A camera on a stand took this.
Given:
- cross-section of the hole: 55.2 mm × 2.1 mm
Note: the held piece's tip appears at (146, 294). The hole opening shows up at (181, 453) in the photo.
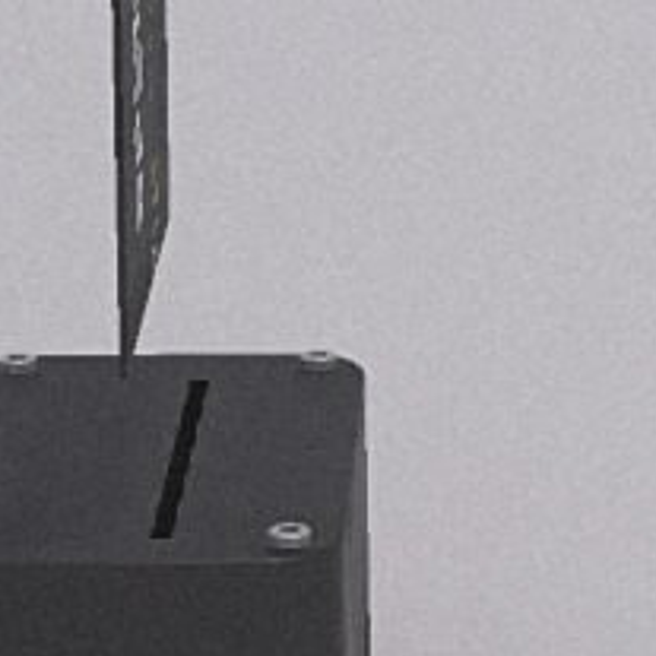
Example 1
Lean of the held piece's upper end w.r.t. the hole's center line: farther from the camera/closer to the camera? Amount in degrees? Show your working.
If it were straight, the held piece would be seen about 74° from end-on
It's seen about 72° from end-on
Its upper end leans 74 - 72 = 2° closer to the camera, so its leading end points farther from the camera
So: Closer, 2°
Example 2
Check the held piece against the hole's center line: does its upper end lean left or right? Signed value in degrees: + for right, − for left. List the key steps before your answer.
Leading end at (146, 294)
20 mm back along its center line: (142, 108)
If it were straight, that would be at (138, 107)
The difference has a component of 4.3 px right
At about 9.61 px/mm, that's 4.3 / 9.61 = 0.4 mm
Its upper end leans asin(0.4 / 20) = 1° that way, so its leading end points left
So: +1
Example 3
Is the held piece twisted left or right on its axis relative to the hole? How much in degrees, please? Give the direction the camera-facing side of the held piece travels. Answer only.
0°
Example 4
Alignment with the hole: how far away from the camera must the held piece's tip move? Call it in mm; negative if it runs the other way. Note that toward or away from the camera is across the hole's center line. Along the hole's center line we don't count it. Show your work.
Leading end at (146, 294), hole at (181, 453)
Gap along the axis ≈ 17.7 mm
Pushed straight in, it lands at (152, 453)
Its miss has a component of 1.4 px farther from the camera
Scale that way ≈ 2.84 px/mm
Offset = 1.4 / 2.84 = 0.5 mm
So: -0.5
